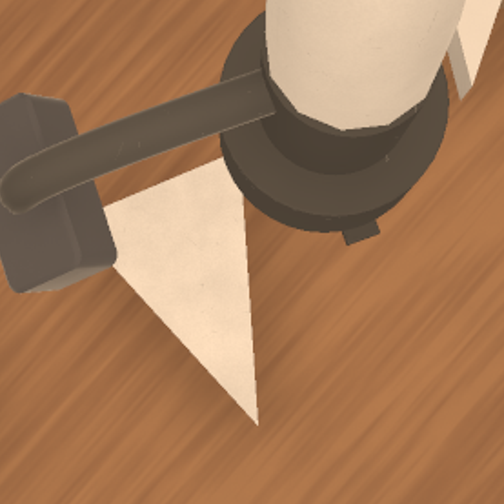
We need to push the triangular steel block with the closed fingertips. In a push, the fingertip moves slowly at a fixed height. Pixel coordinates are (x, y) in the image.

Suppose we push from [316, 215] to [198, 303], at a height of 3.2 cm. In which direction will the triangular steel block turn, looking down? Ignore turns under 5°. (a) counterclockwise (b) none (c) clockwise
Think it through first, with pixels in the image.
In the image, it goes mostly left.
The center of mass is at [191, 270].
The push's line passes below the center of mass.
Pushing left, below the center of mass, turns it clockwise.
Answer: c
